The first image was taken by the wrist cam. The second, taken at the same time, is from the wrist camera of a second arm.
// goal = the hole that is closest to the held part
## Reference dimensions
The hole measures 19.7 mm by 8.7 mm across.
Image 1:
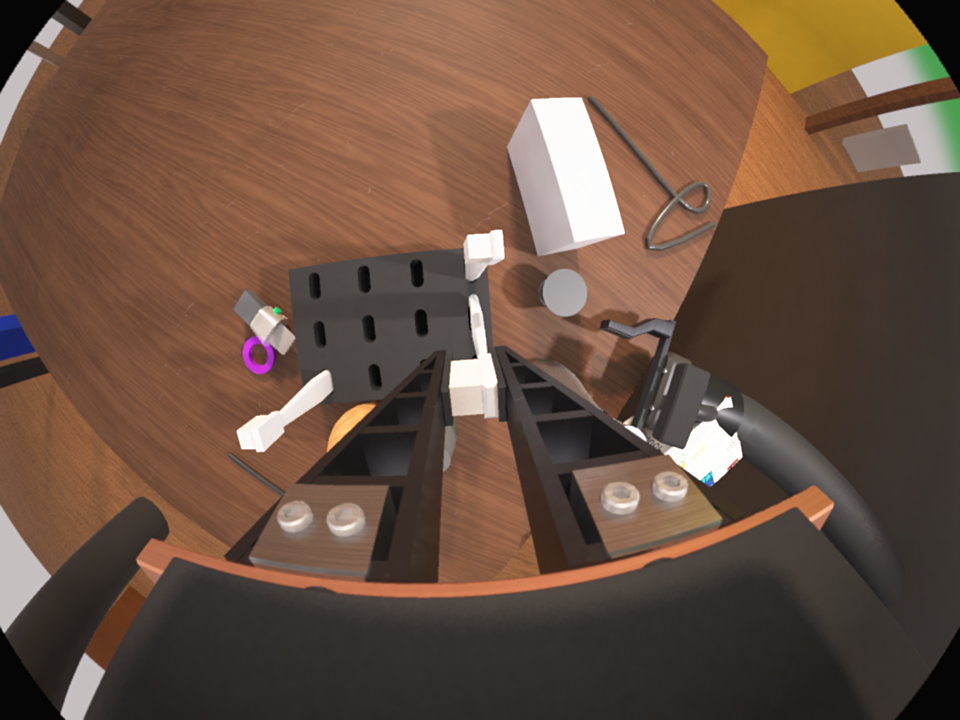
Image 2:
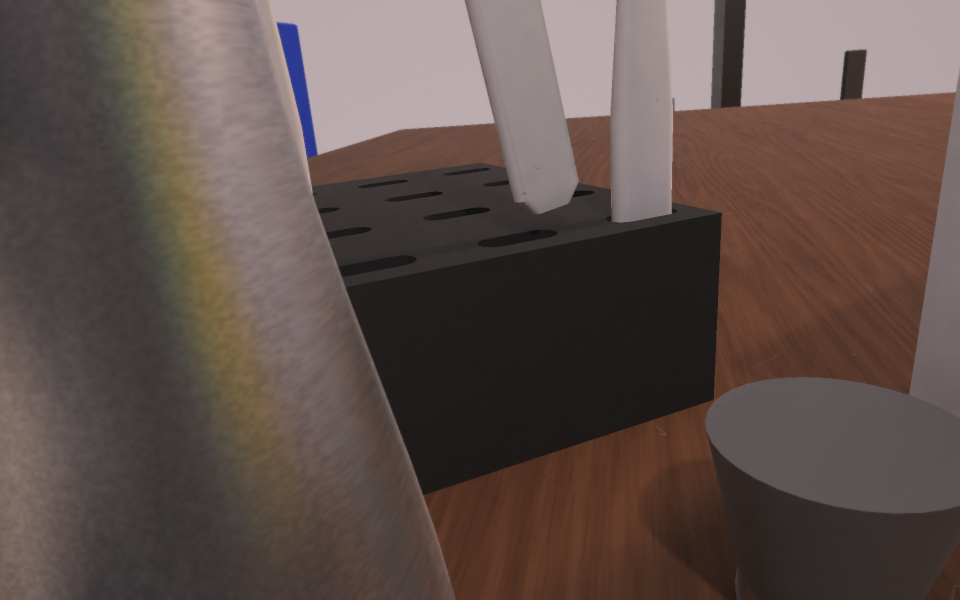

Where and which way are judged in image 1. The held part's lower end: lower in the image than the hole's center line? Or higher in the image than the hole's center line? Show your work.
Leading end at [473, 305], hole at [474, 318]
Gap along the axis ≈ 5.5 mm
Pushed straight in, it lands at [473, 305]
Its miss has a component of 13.1 px up in the image
Scale that way ≈ 1.44 px/mm
Offset = 13.1 / 1.44 = 9.1 mm
So: Higher
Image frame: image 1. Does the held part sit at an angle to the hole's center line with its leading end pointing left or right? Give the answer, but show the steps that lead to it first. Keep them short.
Leading end at [473, 305]
50 mm back along its center line: [476, 322]
If it were straight, that would be at [483, 307]
The difference has a component of 6.6 px left
At about 1.87 px/mm, that's 6.6 / 1.87 = 3.5 mm
Its rear end leans asin(3.5 / 50) = 4° that way, so its leading end points right
So: Right
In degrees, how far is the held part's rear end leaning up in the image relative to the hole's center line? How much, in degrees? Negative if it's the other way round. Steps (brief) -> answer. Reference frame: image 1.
Leading end at [473, 305]
50 mm back along its center line: [476, 322]
If it were straight, that would be at [483, 307]
The difference has a component of 15.1 px down in the image
At about 1.88 px/mm, that's 15.1 / 1.88 = 8.0 mm
Its rear end leans asin(8.0 / 50) = 9° that way, so its leading end points up in the image
So: -9
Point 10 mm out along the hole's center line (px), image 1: [476, 319]
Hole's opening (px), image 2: [517, 238]
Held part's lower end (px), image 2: [550, 208]
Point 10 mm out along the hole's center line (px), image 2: [515, 194]
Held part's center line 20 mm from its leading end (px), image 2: [530, 122]
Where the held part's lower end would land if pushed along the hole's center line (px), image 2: [551, 231]
